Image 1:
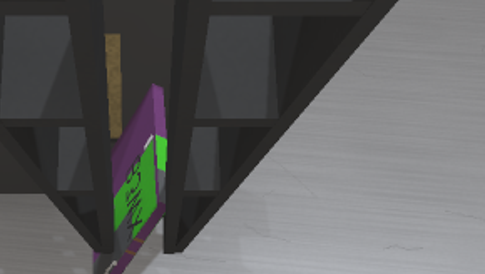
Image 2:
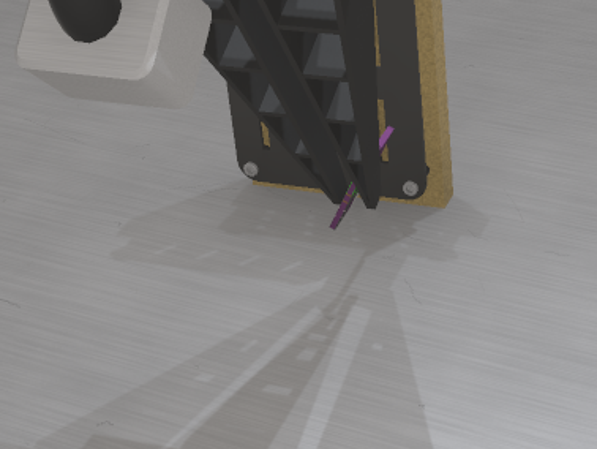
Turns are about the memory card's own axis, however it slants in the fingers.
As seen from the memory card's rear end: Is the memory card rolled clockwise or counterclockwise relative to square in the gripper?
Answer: Clockwise
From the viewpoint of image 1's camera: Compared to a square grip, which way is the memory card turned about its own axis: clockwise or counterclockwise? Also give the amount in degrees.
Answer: 27° clockwise
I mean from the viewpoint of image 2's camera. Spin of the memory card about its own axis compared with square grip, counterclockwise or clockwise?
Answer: Clockwise
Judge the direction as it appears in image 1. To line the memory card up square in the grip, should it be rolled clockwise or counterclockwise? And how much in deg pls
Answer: 27° counterclockwise
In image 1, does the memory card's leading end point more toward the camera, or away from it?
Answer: Away
